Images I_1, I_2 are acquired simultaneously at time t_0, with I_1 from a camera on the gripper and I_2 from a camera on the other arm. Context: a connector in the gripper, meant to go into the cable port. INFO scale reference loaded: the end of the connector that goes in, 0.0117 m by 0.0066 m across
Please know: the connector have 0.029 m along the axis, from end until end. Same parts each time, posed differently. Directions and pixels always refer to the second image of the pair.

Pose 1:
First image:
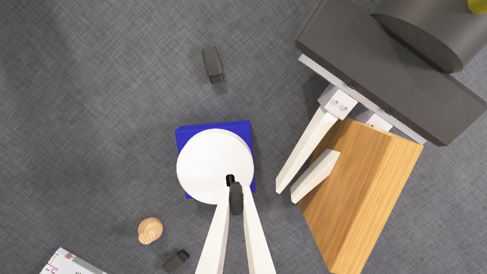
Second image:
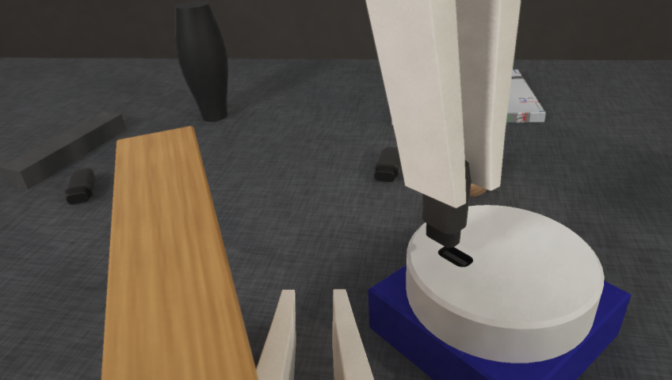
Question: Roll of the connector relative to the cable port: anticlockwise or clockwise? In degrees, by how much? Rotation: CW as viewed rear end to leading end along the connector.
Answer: Anticlockwise, 1°

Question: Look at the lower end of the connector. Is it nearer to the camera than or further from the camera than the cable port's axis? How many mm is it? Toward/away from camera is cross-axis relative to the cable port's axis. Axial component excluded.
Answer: Nearer, 3 mm
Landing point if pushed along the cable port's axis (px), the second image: (441, 259)
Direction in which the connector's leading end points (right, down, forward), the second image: [0.05, 0.84, 0.54]

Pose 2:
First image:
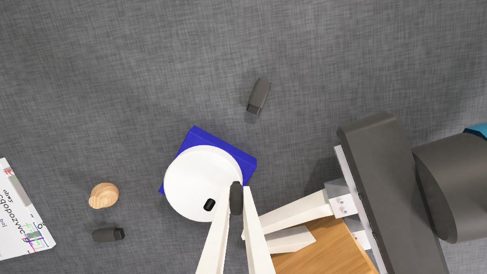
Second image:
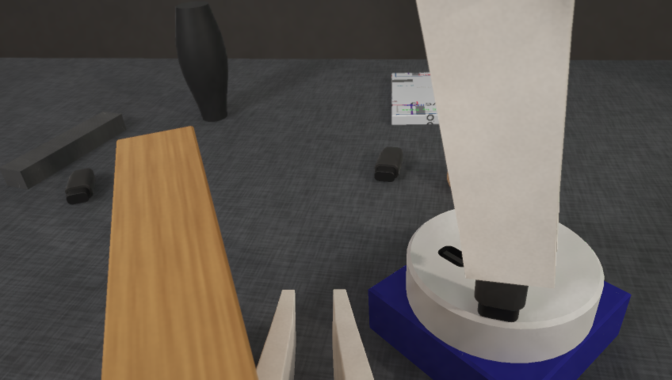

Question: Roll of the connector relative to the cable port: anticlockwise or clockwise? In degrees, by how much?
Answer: Anticlockwise, 30°

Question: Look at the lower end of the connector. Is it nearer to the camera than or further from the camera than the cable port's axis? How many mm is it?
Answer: Nearer, 24 mm
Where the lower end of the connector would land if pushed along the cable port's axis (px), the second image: (497, 312)
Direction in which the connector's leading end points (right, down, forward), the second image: [0.10, 0.81, 0.57]
